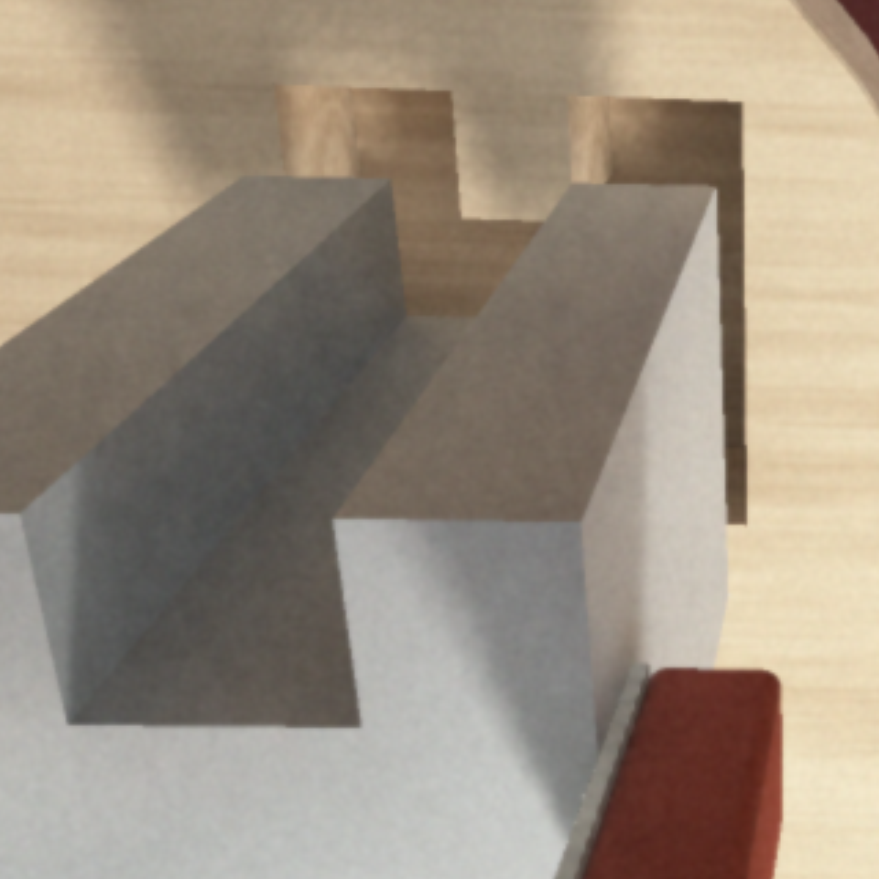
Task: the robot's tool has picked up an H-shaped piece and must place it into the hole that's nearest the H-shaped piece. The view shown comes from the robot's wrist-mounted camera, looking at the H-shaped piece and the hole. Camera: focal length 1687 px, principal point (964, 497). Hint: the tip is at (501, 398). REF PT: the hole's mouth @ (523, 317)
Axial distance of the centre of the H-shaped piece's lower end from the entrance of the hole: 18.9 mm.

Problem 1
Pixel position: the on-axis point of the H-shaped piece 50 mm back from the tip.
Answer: (331, 685)

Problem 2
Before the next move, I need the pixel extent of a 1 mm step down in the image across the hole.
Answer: 9.6

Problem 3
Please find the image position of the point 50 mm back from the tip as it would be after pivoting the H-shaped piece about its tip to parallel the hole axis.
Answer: (321, 657)

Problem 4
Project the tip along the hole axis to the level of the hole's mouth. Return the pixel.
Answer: (543, 336)

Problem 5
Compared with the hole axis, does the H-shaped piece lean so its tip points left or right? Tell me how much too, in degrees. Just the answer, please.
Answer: 0°

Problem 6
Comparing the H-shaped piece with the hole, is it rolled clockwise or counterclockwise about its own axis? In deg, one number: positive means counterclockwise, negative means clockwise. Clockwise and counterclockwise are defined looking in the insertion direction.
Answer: 1

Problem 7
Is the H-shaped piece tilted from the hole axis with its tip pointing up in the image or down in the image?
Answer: up

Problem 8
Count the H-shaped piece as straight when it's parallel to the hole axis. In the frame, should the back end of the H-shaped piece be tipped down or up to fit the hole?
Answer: up

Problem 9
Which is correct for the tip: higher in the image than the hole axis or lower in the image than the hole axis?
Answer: lower

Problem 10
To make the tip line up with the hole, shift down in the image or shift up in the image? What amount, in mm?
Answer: up, 2.1 mm

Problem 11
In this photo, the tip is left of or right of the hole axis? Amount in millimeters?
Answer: right, 1.8 mm

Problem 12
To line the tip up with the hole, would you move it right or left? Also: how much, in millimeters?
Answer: left, 1.8 mm
